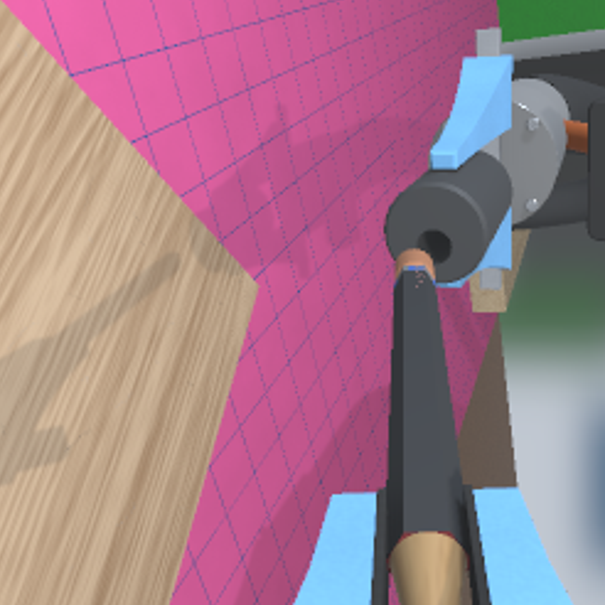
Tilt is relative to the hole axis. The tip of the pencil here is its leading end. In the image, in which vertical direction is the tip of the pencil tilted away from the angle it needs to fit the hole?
Down

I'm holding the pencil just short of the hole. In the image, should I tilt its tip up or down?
Up

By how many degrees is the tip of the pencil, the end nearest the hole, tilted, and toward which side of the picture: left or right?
16° to the left

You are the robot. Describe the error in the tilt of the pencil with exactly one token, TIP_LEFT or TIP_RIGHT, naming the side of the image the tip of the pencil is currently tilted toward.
TIP_LEFT

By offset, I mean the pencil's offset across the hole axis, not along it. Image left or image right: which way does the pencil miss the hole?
Image right

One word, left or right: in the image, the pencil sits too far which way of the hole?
right

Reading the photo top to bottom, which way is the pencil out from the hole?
Toward the top
